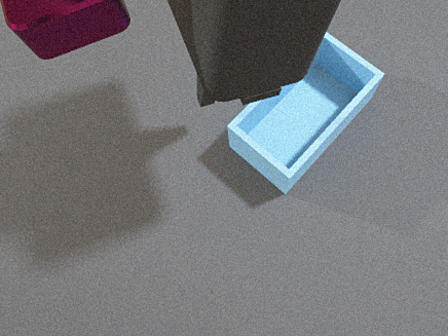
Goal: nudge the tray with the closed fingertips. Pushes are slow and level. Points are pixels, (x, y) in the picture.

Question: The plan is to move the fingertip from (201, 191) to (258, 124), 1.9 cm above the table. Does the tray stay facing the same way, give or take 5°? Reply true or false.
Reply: false
